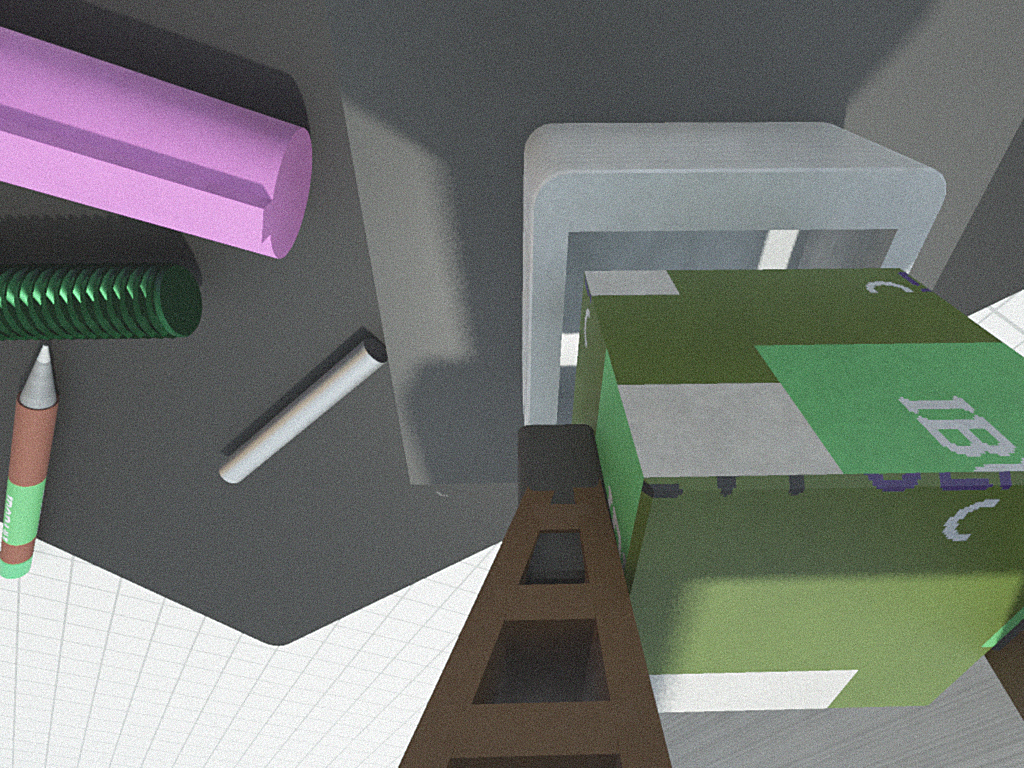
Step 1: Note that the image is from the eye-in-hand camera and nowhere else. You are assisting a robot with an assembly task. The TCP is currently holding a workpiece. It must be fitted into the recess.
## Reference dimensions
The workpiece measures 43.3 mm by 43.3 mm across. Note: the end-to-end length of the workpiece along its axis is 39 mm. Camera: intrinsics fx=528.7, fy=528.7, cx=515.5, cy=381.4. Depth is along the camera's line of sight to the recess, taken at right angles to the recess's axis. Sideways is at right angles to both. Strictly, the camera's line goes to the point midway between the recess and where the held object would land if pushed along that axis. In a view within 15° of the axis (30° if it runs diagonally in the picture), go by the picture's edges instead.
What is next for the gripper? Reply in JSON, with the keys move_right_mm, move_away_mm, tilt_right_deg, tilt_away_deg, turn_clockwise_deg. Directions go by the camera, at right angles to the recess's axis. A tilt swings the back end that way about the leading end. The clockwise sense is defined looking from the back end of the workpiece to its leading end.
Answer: {"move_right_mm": 0.8, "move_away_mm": 1.4, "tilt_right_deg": 0, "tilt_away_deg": 0, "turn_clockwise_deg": 0}
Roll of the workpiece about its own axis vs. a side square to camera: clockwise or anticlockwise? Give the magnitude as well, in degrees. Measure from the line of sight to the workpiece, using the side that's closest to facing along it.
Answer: Clockwise, 32°
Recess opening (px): (699, 365)
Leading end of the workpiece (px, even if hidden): (706, 391)
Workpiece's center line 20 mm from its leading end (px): (753, 484)
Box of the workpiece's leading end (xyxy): [570, 270, 888, 481]
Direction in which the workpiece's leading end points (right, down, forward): [-0.02, -0.60, 0.80]
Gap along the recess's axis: 8.2 mm
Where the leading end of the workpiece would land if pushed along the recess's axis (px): (692, 362)
